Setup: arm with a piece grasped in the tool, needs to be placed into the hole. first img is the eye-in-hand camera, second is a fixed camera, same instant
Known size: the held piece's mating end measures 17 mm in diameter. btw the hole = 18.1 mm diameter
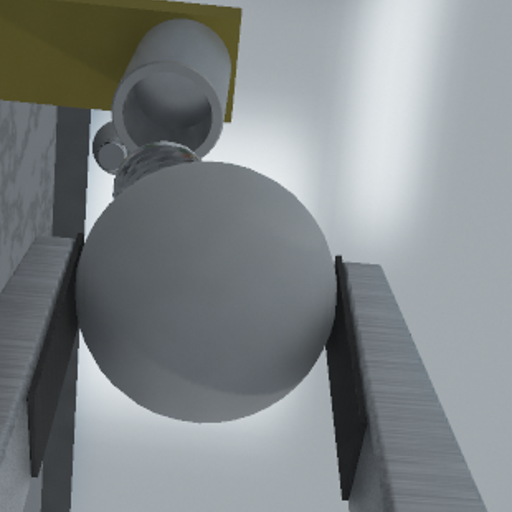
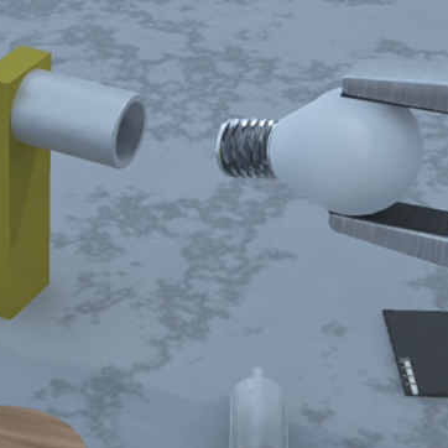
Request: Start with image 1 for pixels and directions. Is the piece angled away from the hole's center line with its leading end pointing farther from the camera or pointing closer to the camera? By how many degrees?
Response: 6° farther
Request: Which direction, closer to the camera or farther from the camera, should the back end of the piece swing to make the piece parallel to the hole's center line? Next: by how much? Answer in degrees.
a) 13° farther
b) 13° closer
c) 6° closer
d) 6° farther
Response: d
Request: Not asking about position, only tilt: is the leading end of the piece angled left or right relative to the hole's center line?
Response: Left
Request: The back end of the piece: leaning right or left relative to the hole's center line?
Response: Right
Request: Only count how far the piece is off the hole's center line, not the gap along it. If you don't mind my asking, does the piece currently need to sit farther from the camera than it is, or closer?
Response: closer
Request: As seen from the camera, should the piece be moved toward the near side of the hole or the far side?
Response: near
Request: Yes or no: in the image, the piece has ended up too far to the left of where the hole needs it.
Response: No
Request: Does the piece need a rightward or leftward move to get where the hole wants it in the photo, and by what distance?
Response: Leftward, 2 mm
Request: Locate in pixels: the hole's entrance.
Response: [167, 116]
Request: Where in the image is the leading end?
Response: [161, 186]
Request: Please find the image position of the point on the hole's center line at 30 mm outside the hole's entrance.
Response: [148, 176]
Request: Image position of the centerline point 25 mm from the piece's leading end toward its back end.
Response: [188, 249]
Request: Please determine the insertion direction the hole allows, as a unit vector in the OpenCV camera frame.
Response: [0.03, -0.47, 0.88]
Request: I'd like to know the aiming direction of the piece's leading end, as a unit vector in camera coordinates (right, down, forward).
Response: [-0.24, -0.43, 0.87]
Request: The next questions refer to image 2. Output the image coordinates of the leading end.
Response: [229, 147]
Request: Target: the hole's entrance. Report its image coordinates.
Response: [130, 131]
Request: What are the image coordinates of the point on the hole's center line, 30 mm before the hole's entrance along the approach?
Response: [225, 156]
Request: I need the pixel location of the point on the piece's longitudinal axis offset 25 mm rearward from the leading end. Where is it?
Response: [311, 149]
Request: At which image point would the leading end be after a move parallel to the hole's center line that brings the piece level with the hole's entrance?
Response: [132, 123]
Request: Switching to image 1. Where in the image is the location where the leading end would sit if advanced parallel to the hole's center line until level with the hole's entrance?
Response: [178, 124]
